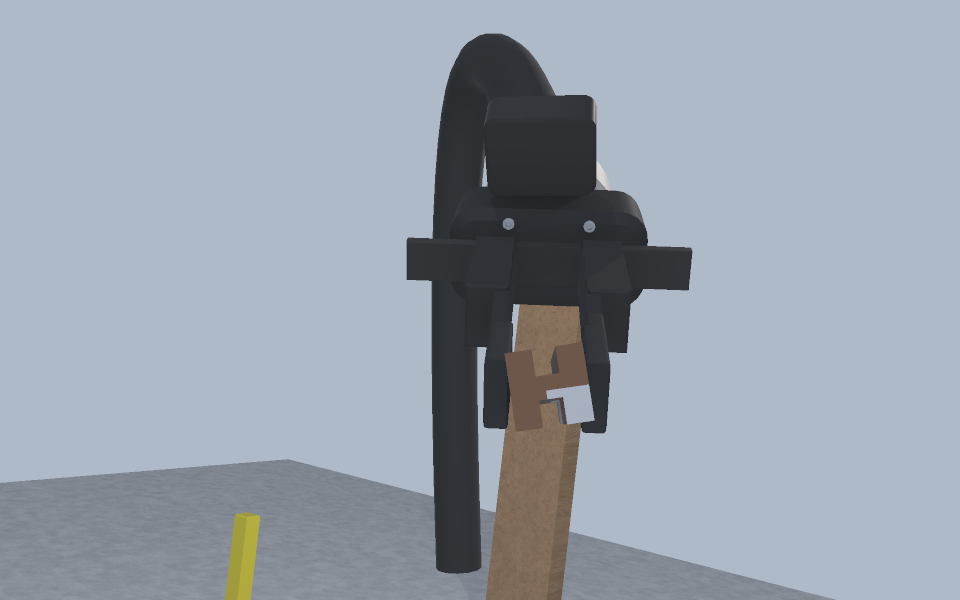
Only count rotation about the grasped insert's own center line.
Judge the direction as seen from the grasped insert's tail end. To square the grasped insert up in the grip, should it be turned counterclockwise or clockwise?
counterclockwise
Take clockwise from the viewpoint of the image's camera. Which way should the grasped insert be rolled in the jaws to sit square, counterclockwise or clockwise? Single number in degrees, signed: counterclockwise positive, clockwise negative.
-11
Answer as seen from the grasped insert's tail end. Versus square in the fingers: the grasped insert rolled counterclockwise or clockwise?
clockwise
